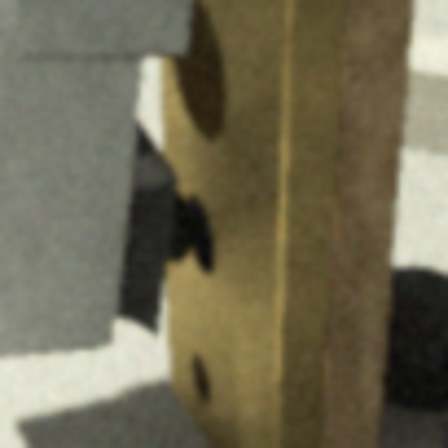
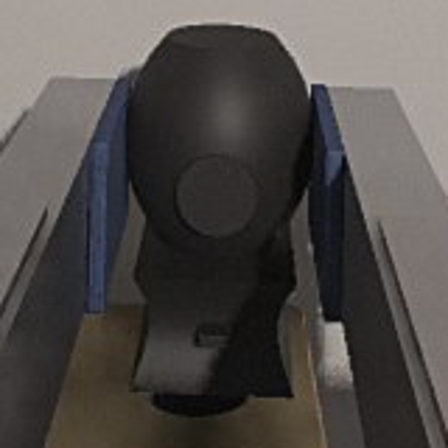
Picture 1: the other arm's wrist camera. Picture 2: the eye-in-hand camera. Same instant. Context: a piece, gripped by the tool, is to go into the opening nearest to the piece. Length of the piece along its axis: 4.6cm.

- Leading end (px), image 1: (179, 226)
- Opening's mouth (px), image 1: (199, 234)
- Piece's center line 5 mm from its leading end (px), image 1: (150, 228)
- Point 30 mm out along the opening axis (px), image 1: (26, 275)
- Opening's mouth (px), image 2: (199, 396)
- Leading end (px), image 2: (213, 377)
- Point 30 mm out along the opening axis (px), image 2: (194, 167)
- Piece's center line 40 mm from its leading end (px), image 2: (220, 82)
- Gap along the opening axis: 2.8 mm
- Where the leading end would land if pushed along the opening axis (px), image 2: (213, 399)
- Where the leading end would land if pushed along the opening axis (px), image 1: (194, 222)
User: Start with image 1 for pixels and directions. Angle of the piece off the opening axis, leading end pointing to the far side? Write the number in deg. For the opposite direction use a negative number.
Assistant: 2
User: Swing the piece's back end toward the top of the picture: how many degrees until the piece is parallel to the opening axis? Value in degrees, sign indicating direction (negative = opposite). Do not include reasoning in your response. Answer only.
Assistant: -9
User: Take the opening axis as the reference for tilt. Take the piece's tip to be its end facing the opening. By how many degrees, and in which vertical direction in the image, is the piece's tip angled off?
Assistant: 9° down
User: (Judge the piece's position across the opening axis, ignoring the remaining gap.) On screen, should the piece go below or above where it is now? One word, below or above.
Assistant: below
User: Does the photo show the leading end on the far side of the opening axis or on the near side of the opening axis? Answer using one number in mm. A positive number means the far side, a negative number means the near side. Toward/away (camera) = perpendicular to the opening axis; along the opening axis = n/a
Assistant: 1.0
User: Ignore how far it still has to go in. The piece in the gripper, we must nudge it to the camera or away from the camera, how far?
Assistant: To the camera, 1.0 mm.
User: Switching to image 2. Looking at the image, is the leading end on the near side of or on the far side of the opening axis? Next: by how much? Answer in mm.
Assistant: Near side, 1.2 mm
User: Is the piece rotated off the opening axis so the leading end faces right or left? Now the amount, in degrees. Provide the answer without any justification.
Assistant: Left, 3°
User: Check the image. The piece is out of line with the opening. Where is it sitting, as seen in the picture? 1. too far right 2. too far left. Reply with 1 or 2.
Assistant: 1
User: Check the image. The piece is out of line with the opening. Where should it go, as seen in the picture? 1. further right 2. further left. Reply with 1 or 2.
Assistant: 2
